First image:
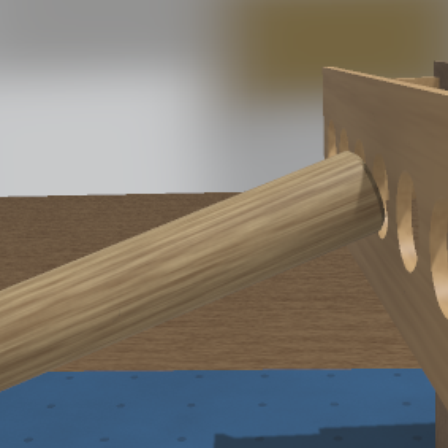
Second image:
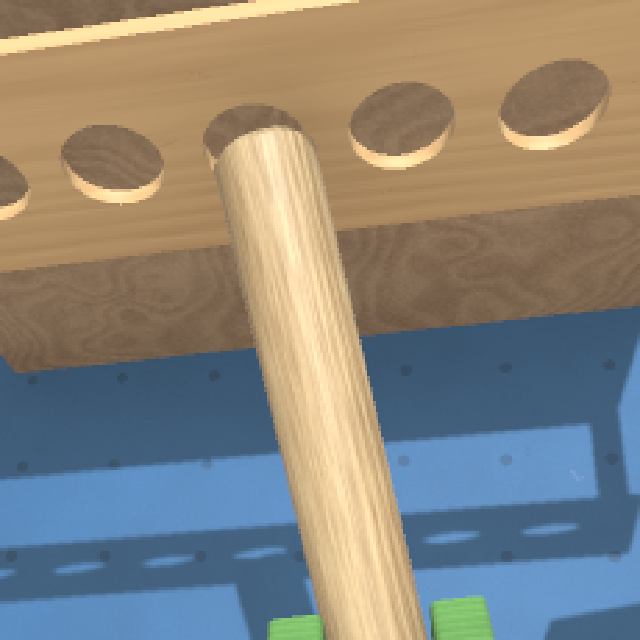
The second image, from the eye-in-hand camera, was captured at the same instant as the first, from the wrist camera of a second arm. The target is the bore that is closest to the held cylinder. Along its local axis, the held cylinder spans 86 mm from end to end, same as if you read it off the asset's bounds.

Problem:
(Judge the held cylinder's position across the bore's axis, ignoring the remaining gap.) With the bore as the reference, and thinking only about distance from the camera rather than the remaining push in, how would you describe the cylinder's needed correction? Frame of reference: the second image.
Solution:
Further from the camera
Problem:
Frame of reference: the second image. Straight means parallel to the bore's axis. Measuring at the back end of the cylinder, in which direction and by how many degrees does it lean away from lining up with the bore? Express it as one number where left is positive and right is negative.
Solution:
-12°
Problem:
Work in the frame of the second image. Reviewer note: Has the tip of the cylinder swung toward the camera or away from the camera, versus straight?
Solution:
The tip has swung 17° toward the camera.
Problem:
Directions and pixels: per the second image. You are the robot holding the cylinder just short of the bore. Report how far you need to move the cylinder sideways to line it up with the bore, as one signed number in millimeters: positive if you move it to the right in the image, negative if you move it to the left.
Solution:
-1.1 mm
